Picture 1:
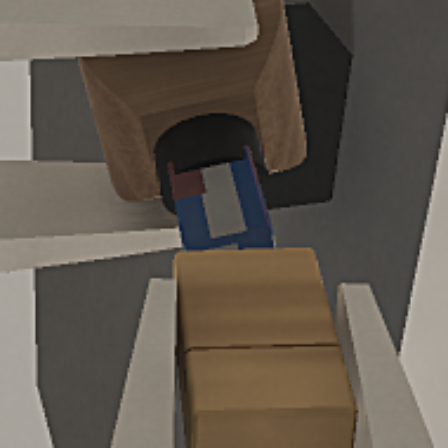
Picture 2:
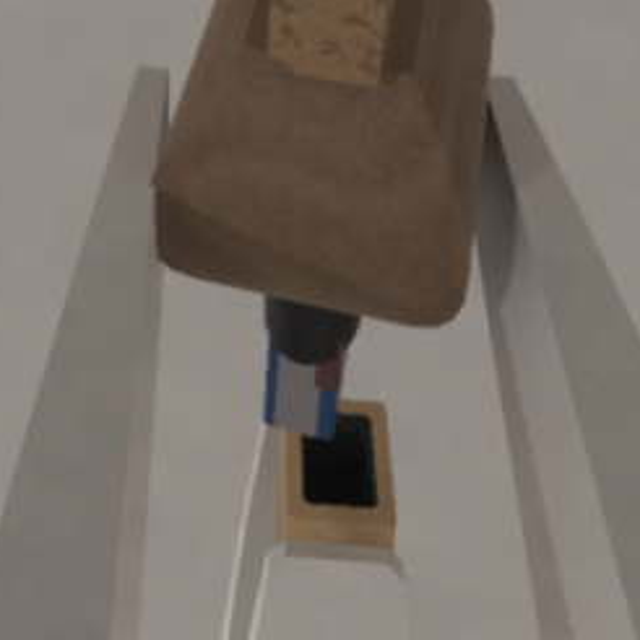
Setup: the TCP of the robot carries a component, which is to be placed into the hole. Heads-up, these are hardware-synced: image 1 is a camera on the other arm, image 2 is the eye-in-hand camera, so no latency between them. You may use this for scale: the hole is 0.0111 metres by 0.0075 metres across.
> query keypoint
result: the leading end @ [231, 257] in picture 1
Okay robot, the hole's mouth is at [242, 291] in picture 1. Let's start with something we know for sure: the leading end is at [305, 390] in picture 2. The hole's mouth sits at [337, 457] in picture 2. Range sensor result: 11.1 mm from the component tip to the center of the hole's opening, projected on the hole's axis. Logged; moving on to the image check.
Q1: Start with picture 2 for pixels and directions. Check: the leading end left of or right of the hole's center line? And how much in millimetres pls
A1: Left, 4.0 mm
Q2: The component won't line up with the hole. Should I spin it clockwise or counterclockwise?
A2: Spin it 11° counterclockwise.
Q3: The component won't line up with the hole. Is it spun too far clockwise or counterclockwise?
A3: It's spun 11° too far clockwise.
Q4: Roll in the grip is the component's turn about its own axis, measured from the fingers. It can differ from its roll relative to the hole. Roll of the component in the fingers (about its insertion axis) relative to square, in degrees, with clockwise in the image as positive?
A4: 11°
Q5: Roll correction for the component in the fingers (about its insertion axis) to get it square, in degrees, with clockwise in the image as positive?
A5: -11°
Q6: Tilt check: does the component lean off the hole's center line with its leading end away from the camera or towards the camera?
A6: Away
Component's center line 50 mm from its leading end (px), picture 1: [184, 55]
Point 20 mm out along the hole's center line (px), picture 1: [223, 187]
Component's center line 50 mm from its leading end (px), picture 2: [337, 34]
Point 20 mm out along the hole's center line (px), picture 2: [349, 338]
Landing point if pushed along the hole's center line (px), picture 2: [301, 453]
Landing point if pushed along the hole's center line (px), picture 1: [242, 318]
